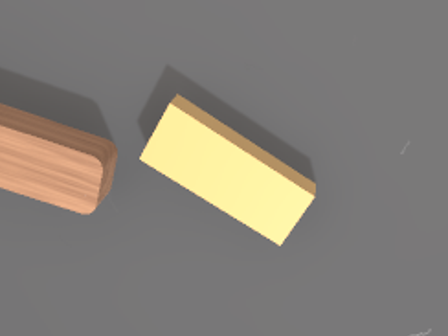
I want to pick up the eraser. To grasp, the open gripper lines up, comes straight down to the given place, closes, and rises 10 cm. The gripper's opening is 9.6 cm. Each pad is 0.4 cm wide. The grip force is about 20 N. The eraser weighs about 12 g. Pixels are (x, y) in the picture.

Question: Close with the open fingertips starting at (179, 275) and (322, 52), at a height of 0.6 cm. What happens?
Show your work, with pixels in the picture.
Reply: Way in: clear.
The fingers overlap it by 0.6 cm from their tips.
Width at the pads: 2.1 cm
Once gripped, the pads press on it head-on.
Weight: about 12 g
Center of mass: (230, 172), 0.4 cm horizontally from the middle of where it's gripped
The pads can hold that.
Answer: It's held firmly, and lifts cleanly.
